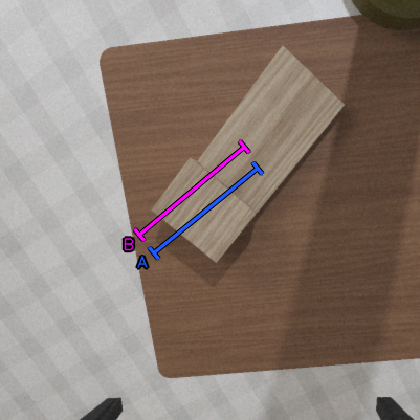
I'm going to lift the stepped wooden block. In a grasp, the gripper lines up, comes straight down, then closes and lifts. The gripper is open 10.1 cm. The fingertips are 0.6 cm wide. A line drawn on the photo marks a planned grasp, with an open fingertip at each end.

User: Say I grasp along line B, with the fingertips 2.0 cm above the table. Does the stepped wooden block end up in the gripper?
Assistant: Yes.
